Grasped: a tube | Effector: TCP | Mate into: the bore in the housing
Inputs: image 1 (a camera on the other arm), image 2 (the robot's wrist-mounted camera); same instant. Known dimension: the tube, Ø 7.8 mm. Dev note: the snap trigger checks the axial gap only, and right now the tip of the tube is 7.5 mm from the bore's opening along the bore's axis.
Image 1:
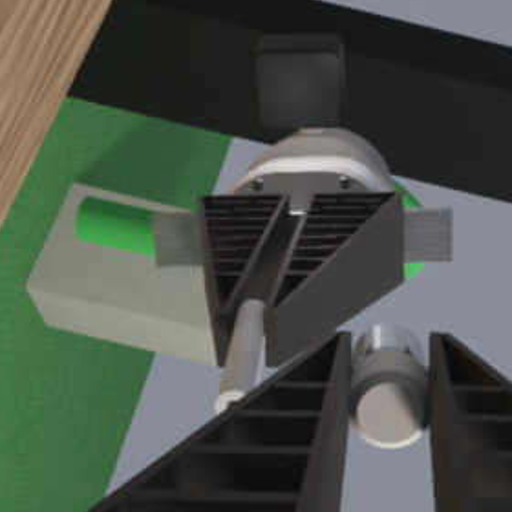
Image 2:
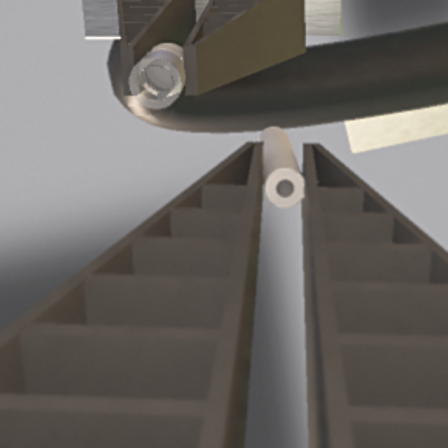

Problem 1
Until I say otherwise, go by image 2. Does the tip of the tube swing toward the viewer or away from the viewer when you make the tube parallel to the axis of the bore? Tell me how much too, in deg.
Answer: 7° toward
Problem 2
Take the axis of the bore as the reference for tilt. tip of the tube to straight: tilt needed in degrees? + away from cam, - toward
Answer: -7°
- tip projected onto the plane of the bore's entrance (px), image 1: (227, 424)
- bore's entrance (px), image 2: (155, 83)
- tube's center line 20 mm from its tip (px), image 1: (244, 360)
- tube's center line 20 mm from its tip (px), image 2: (277, 158)
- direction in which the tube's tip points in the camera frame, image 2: [-0.03, -0.16, 0.99]
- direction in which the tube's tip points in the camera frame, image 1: [0.04, 0.39, -0.92]
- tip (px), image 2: (273, 141)
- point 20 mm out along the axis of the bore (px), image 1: (387, 323)
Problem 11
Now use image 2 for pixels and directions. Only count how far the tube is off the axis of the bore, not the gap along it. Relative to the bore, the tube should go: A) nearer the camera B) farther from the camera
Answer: A
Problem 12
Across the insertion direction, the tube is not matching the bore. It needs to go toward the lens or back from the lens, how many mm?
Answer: Toward the lens, 2 mm.
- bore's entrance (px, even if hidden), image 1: (388, 358)
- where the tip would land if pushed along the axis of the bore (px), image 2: (273, 133)
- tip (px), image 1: (234, 407)
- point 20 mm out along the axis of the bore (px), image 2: (140, 102)
